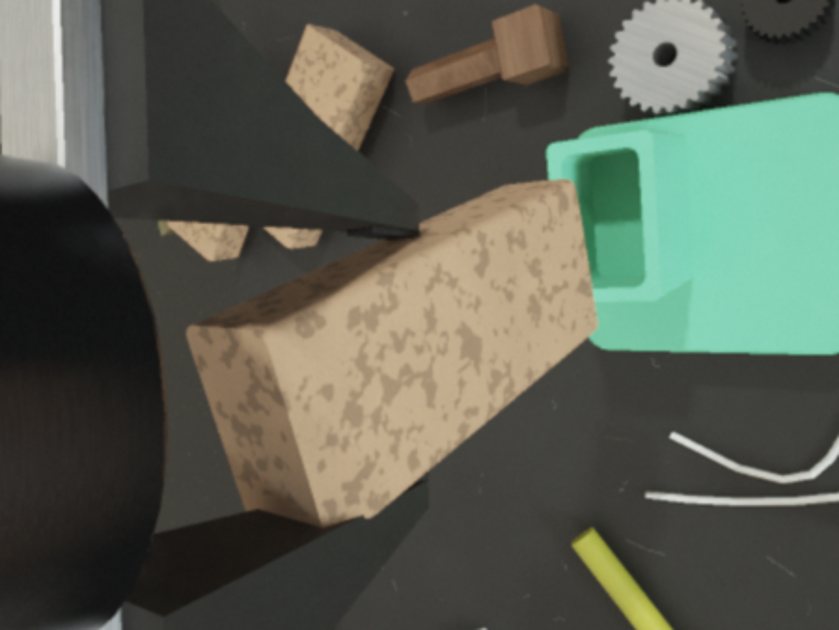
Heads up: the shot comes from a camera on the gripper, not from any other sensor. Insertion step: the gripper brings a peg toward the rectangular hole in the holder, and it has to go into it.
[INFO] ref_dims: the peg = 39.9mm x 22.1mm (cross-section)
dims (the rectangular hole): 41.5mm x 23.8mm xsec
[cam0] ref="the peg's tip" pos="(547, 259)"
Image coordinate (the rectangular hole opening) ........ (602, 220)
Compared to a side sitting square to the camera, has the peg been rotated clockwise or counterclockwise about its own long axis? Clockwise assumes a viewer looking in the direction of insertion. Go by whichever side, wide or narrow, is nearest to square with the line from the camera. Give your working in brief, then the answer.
Across its tip, its midline runs from (533, 182) to (560, 331)
Square to the camera, that would run from (505, 193) to (590, 325)
So it's rolled about 26° clockwise
Final answer: Clockwise
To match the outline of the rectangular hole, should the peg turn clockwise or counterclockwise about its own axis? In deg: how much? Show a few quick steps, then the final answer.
Across its tip, its midline runs from (533, 182) to (560, 331)
Matched to the rectangular hole, that would run from (534, 181) to (559, 331)
So it's rolled about 1° counterclockwise
Final answer: 1° clockwise
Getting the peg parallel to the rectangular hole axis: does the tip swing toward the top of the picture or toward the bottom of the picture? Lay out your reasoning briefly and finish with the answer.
Tip at (547, 259)
50 mm back along its center line: (426, 334)
If it were straight, that would be at (450, 288)
The difference has a component of 39.7 px toward the bottom of the picture
At about 4.95 px/mm, that's 39.7 / 4.95 = 8.0 mm
Its tail end leans asin(8.0 / 50) = 9° that way, so its tip points toward the top of the picture
Final answer: Down
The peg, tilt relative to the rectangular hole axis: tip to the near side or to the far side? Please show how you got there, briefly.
If it were straight, the peg would be seen about 23° from end-on
It's seen about 35° from end-on
Its tail end leans 35 - 23 = 12° to the far side, so its tip points to the near side
Final answer: Near side
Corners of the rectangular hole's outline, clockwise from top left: (560, 156), (638, 145), (646, 287), (569, 289)
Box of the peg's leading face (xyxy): [496, 177, 599, 333]
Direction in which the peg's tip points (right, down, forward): [0.64, -0.36, 0.68]
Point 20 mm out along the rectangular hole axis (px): (579, 225)
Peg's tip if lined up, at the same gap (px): (547, 233)
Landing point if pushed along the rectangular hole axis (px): (602, 242)
